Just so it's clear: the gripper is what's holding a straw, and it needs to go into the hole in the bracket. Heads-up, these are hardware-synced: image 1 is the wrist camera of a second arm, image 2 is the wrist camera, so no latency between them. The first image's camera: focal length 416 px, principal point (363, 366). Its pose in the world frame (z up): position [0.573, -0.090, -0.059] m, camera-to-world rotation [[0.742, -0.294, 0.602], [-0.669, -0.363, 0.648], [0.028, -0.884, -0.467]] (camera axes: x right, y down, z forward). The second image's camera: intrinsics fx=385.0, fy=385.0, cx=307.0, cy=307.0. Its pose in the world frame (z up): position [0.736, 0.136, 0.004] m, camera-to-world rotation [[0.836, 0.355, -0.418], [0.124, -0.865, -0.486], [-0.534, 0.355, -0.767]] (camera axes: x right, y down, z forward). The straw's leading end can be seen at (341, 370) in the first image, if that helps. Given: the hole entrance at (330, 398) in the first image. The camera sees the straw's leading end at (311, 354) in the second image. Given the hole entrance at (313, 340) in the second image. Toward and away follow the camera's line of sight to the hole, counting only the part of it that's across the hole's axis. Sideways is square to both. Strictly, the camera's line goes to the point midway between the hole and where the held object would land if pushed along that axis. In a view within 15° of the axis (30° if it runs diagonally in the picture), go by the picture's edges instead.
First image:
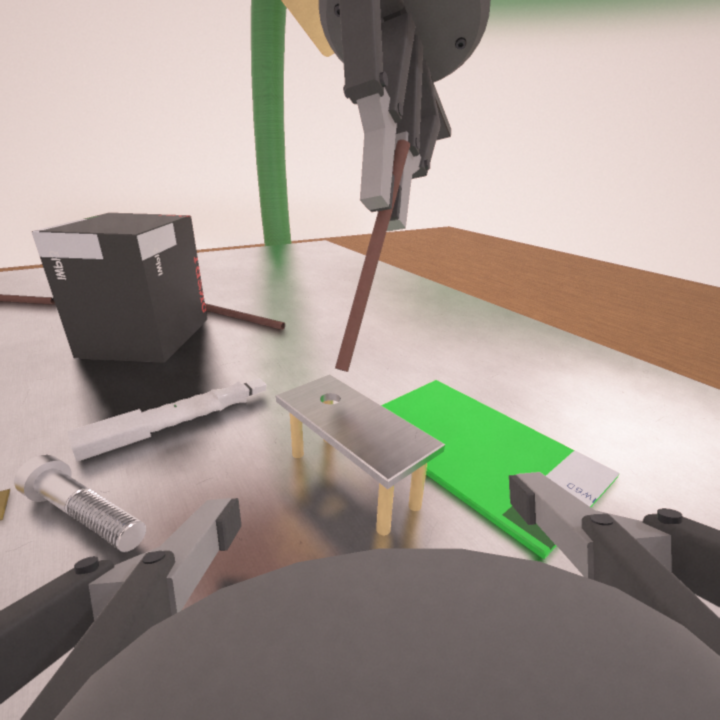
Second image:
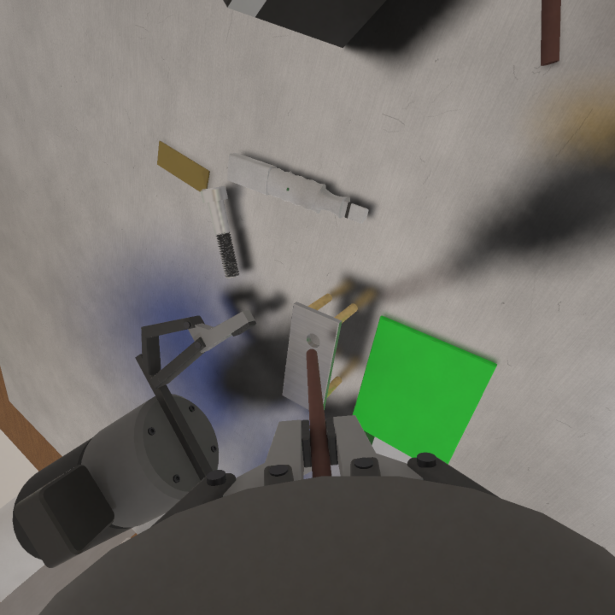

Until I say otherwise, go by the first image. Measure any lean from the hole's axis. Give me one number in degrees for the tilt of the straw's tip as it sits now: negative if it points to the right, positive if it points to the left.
+16°
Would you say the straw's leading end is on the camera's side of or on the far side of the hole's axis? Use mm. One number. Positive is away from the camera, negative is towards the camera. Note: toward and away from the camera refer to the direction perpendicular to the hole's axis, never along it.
3.7
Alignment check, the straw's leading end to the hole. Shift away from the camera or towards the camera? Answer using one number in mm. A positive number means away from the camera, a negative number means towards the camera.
-3.7
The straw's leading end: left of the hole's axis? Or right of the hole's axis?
Right
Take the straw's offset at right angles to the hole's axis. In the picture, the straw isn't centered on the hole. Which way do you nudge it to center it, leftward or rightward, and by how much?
Leftward, 4.5 mm
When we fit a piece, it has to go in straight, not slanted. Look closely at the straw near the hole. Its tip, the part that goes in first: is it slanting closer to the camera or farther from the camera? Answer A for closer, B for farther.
A
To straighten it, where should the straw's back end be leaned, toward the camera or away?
It should be leaned toward the camera.
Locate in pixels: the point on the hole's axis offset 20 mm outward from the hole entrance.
(329, 353)
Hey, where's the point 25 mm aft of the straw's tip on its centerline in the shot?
(357, 310)
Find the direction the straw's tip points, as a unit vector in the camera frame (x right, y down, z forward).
[-0.26, 0.96, -0.07]
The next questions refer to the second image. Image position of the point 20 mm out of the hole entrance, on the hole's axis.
(291, 357)
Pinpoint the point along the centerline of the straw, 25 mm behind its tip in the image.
(313, 376)
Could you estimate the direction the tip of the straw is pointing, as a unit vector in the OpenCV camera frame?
[-0.02, -0.28, 0.96]
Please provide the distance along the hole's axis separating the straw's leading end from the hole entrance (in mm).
10.9
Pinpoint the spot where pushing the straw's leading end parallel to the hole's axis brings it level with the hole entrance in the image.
(322, 344)
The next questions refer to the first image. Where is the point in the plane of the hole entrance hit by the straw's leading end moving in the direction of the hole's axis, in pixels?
(341, 393)
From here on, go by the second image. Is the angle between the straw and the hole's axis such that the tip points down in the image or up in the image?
Up
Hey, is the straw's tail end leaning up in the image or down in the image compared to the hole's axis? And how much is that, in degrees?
18° down
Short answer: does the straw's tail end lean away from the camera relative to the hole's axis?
No
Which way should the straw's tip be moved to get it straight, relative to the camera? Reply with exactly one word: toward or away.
toward
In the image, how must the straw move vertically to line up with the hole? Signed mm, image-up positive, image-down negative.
+4.8 mm
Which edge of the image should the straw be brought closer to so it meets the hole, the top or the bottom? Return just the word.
top
